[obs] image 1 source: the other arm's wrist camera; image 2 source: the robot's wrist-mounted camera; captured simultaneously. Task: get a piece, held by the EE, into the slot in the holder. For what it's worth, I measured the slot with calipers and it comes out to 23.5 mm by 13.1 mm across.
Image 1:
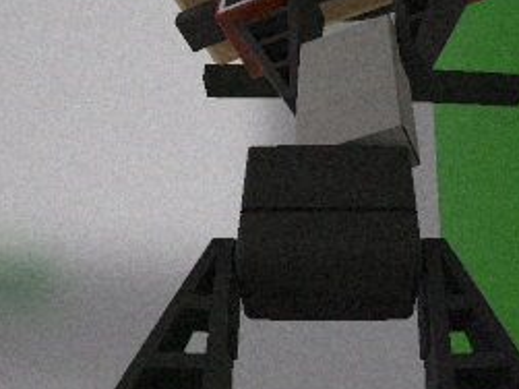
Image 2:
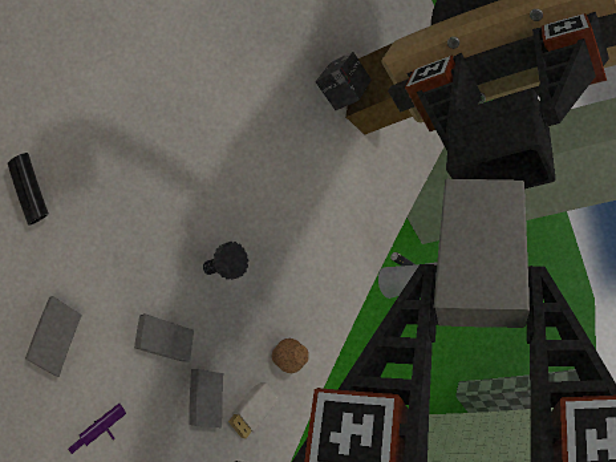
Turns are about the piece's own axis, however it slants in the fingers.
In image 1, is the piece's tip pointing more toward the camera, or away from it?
toward
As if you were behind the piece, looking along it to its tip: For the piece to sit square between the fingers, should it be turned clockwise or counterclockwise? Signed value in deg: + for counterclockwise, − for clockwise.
0
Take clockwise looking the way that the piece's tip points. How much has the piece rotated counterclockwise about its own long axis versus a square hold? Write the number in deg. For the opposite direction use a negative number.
0
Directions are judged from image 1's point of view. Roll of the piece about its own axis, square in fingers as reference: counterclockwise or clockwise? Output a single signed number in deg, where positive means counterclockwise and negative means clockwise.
0
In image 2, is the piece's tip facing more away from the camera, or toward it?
away
